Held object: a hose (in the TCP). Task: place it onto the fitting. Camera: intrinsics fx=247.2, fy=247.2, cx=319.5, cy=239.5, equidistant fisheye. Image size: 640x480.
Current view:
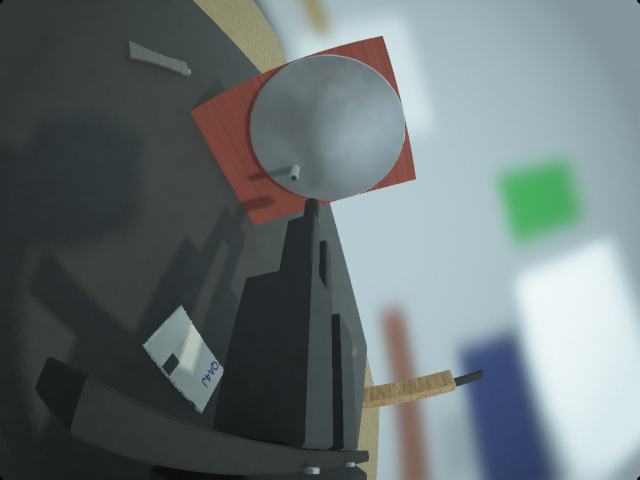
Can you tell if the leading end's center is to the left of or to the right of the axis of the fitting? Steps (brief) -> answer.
Leading end at x=312, y=204, fitting at x=293, y=178
Gap along the axis ≈ 0.1 mm
Pushed straight on, it lands at x=312, y=203
Its miss has a component of 22.3 px to the right
Scale that way ≈ 1.71 px/mm
Offset = 22.3 / 1.71 = 13.0 mm
=> right
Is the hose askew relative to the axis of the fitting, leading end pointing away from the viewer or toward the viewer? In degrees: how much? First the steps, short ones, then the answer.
If it were straight, the hose would be seen about 32° from end-on
It's seen about 32° from end-on
Its back end leans 32 - 32 = 0°
=> 0°
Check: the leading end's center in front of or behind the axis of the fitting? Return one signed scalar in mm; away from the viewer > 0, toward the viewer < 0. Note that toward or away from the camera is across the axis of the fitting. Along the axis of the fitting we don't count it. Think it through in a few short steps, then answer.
Leading end at x=312, y=204, fitting at x=293, y=178
Gap along the axis ≈ 0.1 mm
Pushed straight on, it lands at x=312, y=203
Its miss has a component of 22.9 px away from the viewer
Scale that way ≈ 1.48 px/mm
Offset = 22.9 / 1.48 = 15.5 mm
=> 15.5
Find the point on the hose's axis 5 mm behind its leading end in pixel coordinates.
x=311, y=208
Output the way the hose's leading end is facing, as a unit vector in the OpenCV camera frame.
[0.01, -0.64, 0.77]
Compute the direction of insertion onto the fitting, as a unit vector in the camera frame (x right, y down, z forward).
[0.01, -0.64, 0.77]
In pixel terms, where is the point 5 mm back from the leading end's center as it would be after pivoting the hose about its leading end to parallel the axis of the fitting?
x=311, y=208
